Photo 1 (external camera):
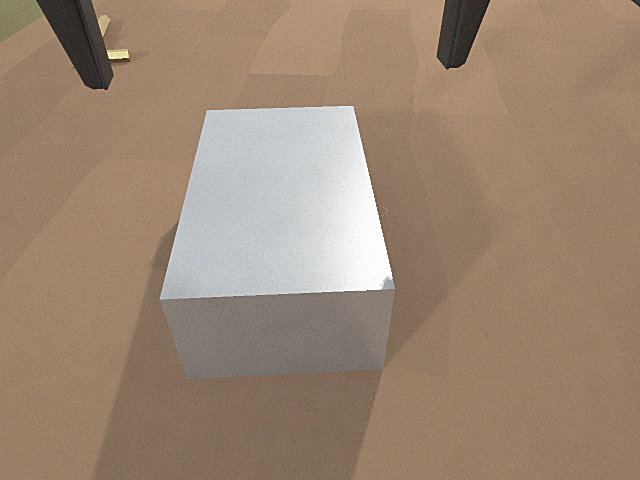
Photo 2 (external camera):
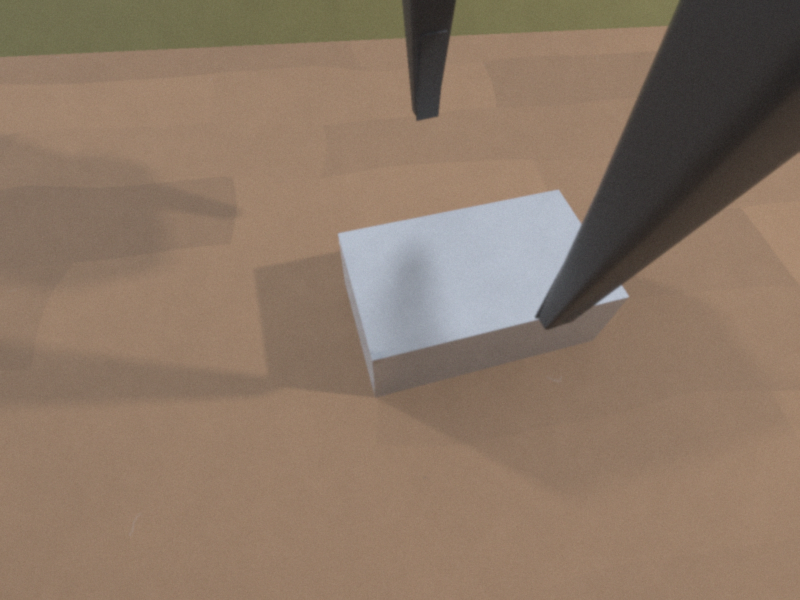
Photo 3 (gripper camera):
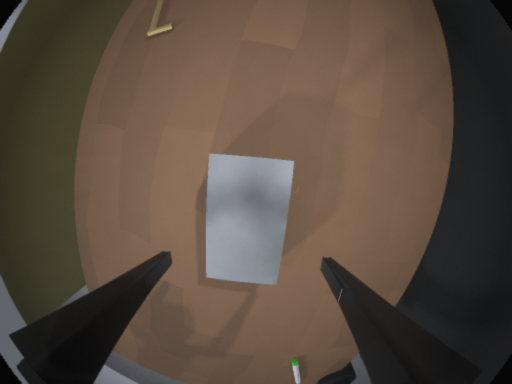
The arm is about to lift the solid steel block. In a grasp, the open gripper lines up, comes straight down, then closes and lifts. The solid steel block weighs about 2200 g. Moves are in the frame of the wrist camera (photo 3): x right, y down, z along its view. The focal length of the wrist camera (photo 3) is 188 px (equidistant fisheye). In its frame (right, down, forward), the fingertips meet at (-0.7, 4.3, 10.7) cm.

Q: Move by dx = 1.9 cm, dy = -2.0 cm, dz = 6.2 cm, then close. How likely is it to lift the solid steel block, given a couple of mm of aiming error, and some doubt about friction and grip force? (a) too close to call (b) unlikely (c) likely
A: b

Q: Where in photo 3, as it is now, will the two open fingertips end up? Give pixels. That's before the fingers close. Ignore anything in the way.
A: (217, 215) and (319, 217)

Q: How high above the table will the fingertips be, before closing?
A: 1.7 cm
